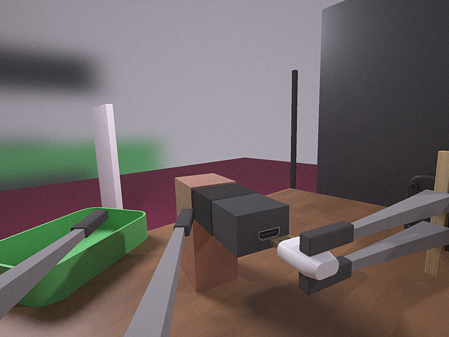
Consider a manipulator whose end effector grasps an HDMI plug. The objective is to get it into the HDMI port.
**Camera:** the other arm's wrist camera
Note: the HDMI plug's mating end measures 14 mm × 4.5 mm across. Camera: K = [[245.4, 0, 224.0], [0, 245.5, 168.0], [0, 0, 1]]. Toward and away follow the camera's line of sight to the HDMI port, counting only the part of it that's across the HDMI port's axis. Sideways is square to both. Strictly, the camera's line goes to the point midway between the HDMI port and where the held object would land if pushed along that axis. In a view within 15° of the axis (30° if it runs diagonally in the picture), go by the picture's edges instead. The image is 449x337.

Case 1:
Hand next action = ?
It's lined up and straight, so slide it straight in.
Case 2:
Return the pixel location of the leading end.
(279, 240)
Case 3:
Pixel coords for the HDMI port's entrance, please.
(269, 234)
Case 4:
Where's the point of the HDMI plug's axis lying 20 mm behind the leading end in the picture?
(304, 255)
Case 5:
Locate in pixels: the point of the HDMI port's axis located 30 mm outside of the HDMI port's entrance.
(305, 255)
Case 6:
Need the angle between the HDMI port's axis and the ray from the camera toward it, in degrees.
43°
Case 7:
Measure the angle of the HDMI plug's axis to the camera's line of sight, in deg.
45°
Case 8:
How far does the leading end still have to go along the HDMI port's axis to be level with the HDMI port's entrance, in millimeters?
10.0 mm
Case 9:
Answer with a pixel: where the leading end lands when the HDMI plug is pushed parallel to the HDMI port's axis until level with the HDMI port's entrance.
(269, 234)
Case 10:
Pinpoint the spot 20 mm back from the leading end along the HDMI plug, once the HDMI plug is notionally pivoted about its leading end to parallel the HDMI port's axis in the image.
(305, 255)
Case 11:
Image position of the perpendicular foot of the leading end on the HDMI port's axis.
(279, 240)
